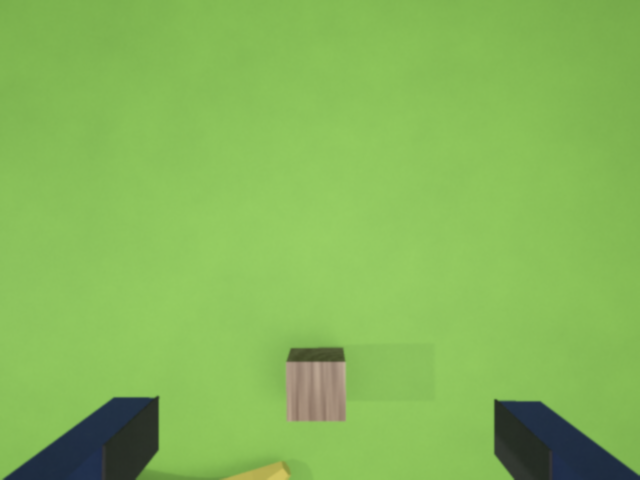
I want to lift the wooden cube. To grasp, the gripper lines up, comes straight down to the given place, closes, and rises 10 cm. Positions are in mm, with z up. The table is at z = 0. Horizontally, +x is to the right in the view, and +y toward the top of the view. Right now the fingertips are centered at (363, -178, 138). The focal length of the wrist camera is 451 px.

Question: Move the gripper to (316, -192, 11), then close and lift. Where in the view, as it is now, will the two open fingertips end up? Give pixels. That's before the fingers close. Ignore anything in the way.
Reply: (159, 360) and (334, 362)

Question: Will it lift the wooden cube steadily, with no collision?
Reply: No.

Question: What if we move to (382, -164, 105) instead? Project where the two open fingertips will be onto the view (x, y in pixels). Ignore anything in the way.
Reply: (240, 354) and (512, 356)

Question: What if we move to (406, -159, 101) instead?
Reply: (301, 339) and (569, 341)

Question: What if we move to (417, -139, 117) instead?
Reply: (329, 293) and (624, 295)

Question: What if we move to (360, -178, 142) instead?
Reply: (142, 429) and (488, 432)
